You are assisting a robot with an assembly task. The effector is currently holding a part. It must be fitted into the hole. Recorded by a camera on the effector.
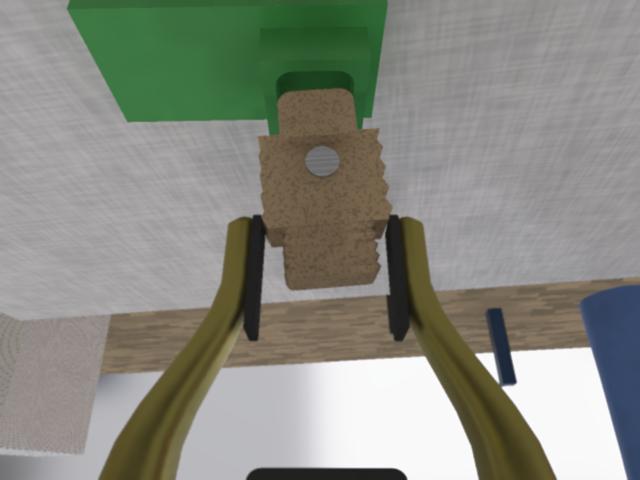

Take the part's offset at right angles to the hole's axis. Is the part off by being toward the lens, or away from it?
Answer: Toward the lens, 7.4 mm.
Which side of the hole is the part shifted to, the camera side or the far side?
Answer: The camera side, 7.4 mm.
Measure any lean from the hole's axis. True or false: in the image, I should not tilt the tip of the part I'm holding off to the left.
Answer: True
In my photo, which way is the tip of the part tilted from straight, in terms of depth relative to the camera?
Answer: Toward the camera
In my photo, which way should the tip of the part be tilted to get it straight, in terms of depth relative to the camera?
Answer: Away from the camera
